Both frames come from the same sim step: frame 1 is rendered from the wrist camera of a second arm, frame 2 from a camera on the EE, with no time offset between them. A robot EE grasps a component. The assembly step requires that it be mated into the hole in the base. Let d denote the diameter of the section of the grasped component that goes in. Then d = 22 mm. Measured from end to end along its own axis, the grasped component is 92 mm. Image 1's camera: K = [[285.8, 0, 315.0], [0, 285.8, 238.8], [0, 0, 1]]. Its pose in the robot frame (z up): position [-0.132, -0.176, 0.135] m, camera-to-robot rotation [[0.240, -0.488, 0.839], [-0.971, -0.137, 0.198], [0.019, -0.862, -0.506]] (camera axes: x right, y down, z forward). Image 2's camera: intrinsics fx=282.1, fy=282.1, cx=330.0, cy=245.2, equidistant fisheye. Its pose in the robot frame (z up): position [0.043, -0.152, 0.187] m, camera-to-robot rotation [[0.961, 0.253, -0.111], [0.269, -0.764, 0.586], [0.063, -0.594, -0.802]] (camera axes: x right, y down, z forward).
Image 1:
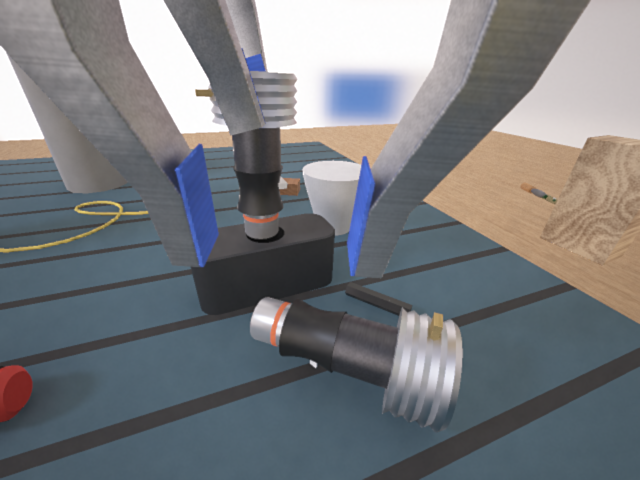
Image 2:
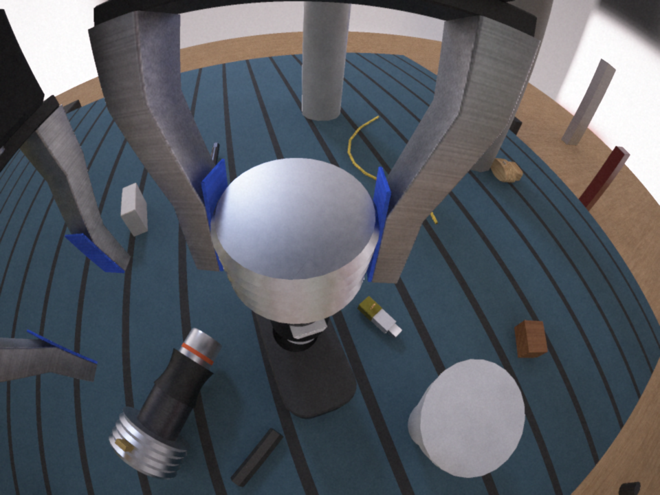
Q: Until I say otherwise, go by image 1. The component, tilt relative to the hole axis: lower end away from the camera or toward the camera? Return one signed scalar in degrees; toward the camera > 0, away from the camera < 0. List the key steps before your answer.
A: If it were straight, the component would be seen about 62° from end-on
It's seen about 62° from end-on
Its upper end leans 62 - 62 = 0°
Answer: 0

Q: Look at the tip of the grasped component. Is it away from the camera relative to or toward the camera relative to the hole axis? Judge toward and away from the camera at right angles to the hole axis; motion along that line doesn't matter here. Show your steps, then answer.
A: Image 1: lower end at [262, 231], hole at [265, 233]
Image 2: lower end at [300, 325], hole at [295, 329]
Let g be the gap along the axis, d the offset away from image 1's camera, and s the offset to the right in image 1
s ≈ -2.2 mm
In image 1 it looks 1.7 mm out along the axis: 0.87 g + 0.48 d = 1.7
In image 2 it looks 2.7 mm across the axis (right is positive): 1.0 d - 0.02 s = 2.7
Solving: g = 0.5 mm, d = 2.7 mm
Answer: Away

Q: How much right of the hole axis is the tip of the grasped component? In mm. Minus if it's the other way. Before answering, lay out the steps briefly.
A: Lower end at [262, 231], hole at [265, 233]
Gap along the axis ≈ 0.4 mm
Pushed straight in, it lands at [262, 231]
Its miss has a component of 3.4 px left
Scale that way ≈ 1.53 px/mm
Offset = 3.4 / 1.53 = 2.2 mm
Answer: -2.2
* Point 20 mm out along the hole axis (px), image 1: [263, 205]
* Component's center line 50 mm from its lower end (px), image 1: [257, 154]
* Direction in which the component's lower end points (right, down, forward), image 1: [-0.04, 0.87, 0.49]
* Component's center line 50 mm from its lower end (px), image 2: [297, 282]
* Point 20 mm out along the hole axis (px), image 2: [293, 315]
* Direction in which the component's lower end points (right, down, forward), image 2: [-0.08, 0.57, 0.81]
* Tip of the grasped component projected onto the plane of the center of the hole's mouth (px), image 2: [300, 325]

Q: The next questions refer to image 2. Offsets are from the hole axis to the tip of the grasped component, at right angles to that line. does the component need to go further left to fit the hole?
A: yes

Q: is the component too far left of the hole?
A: no

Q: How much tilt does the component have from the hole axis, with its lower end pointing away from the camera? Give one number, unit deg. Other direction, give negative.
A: 1
